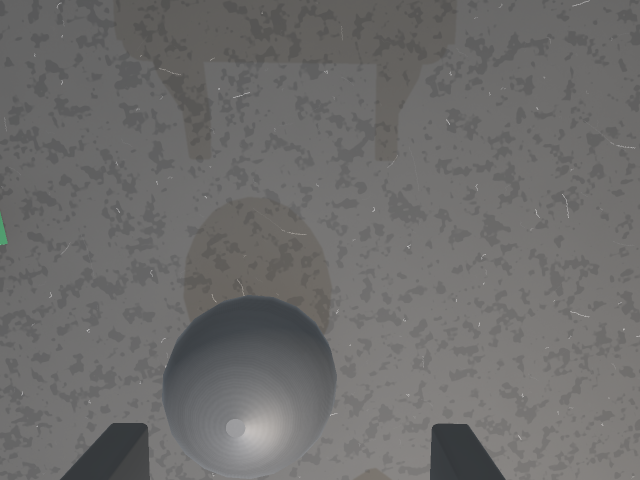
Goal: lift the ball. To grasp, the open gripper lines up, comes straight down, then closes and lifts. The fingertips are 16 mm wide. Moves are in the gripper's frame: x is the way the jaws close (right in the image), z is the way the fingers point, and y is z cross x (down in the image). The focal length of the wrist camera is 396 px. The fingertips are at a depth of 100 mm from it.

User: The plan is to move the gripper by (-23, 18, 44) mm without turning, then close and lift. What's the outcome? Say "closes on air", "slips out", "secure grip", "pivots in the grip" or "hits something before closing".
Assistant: slips out

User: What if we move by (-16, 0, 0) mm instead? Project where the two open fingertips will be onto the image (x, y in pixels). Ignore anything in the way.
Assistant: (85, 457) and (366, 457)

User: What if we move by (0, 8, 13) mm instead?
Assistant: (170, 452) and (415, 452)

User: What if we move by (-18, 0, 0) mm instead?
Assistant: (76, 458) and (357, 459)

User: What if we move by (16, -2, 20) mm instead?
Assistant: (231, 408) and (464, 409)
